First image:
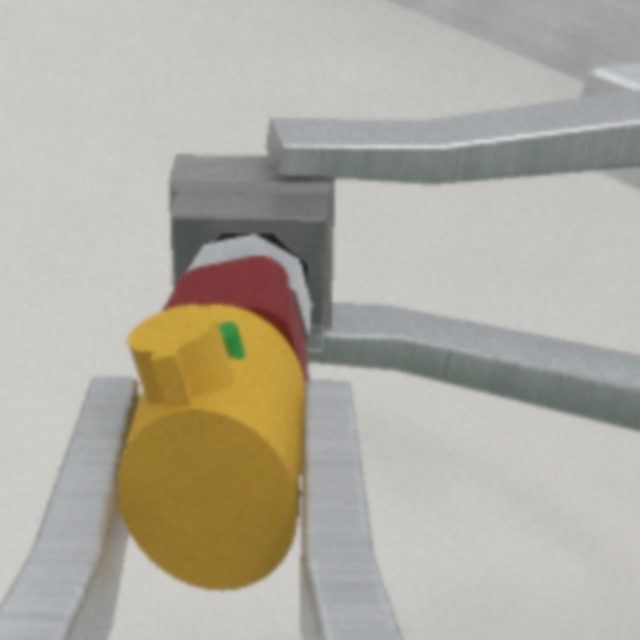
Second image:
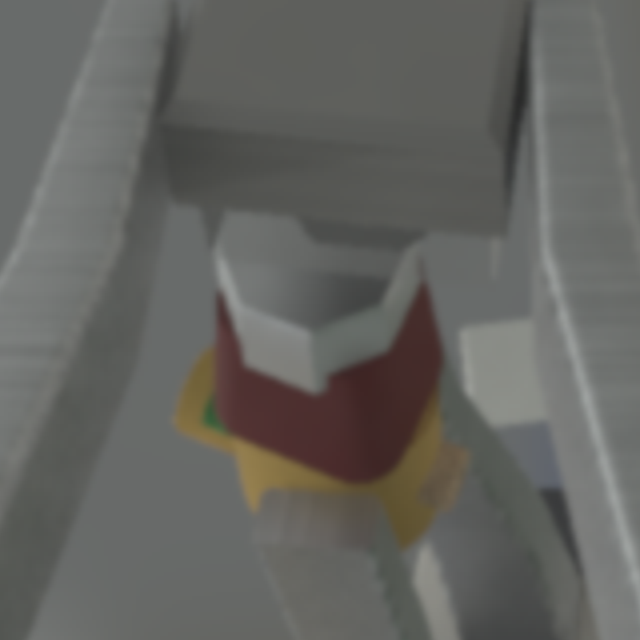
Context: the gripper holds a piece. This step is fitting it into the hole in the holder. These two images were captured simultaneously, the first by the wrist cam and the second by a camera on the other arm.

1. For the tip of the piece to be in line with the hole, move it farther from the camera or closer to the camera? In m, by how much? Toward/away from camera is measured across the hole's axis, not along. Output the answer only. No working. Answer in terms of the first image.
farther, 0.0070 m
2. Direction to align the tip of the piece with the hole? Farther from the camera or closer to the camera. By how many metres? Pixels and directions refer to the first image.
farther, 0.0070 m
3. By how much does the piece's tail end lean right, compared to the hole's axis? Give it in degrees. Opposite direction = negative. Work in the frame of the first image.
-2
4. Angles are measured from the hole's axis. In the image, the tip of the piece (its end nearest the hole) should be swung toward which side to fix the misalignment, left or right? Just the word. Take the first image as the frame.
left
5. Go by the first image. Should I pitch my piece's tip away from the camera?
No.
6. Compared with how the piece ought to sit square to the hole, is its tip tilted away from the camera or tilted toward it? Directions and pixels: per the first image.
Away from the camera
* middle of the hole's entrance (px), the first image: (249, 286)
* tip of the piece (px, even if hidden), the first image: (245, 292)
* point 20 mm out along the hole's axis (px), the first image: (242, 349)
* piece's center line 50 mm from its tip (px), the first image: (211, 486)
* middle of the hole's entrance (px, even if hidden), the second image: (376, 155)
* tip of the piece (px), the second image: (315, 240)
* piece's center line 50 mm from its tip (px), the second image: (339, 463)
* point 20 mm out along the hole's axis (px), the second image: (389, 272)
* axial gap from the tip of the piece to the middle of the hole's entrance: 0.0151 m
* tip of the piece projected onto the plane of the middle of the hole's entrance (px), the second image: (300, 151)
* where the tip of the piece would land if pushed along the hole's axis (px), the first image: (250, 247)
